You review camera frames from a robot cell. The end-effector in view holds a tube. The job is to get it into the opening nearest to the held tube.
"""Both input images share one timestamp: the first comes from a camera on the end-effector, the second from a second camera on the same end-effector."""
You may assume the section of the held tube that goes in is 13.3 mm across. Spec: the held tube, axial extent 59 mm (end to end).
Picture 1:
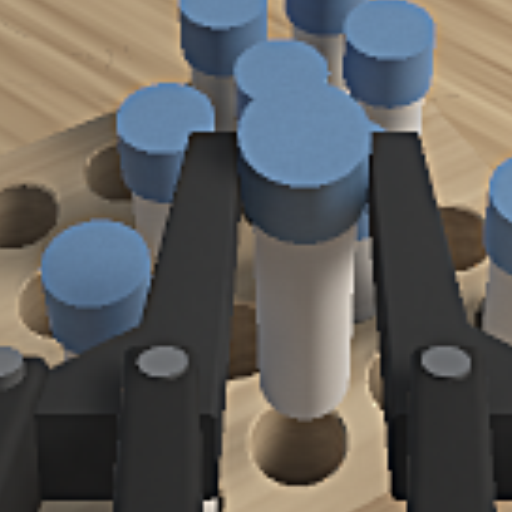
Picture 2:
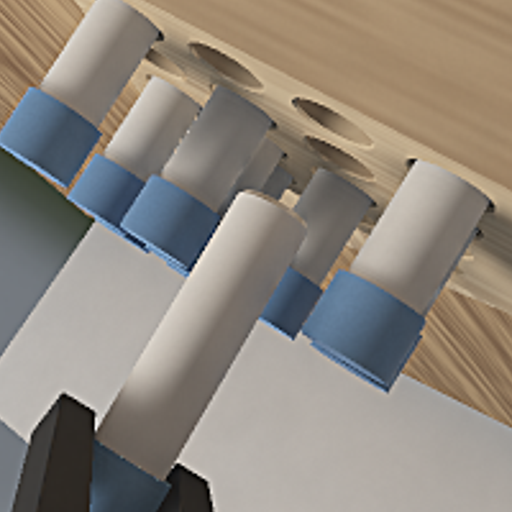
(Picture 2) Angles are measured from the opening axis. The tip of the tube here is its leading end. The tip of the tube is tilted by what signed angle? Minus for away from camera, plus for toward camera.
-6°

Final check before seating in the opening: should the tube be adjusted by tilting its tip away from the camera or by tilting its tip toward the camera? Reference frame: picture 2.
It should be adjusted by tilting its tip 6° toward the camera.

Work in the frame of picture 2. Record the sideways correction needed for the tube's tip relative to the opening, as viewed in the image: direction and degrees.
Right, 2°

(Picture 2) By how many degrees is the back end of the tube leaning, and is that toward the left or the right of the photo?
2°, toward the right.

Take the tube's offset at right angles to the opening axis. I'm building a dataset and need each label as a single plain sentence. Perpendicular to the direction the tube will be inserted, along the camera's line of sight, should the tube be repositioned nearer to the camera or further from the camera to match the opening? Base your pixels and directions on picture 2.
It should be repositioned further from the camera.

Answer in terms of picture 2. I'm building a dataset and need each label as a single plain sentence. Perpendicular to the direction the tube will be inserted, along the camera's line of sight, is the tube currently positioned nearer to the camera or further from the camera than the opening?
It is positioned nearer to the camera.
